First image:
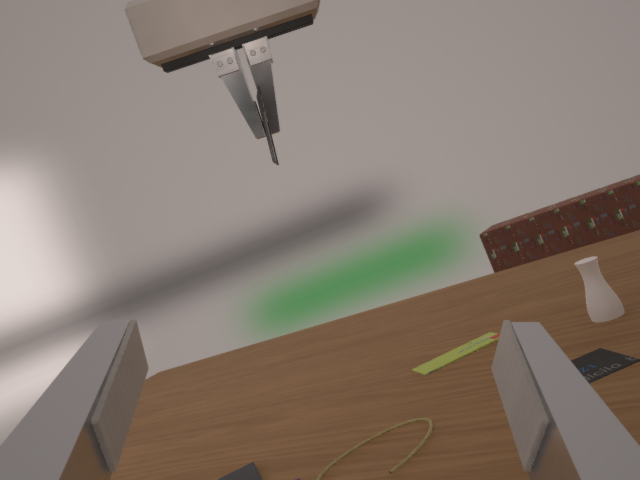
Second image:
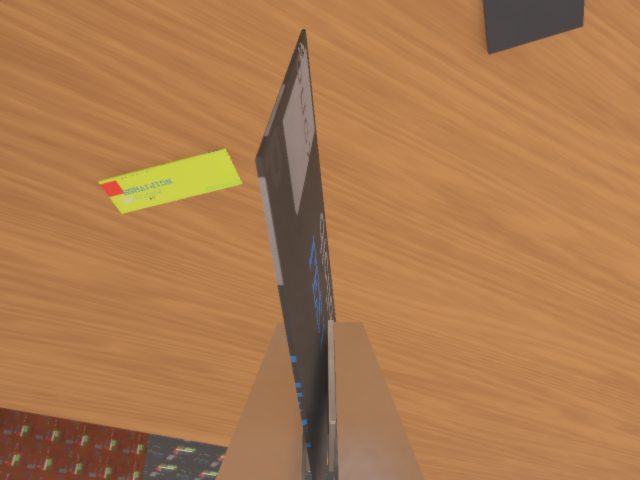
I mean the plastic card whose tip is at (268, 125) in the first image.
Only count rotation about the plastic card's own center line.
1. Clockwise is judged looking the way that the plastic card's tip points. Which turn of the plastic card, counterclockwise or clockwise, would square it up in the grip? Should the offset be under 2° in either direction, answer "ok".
Clockwise
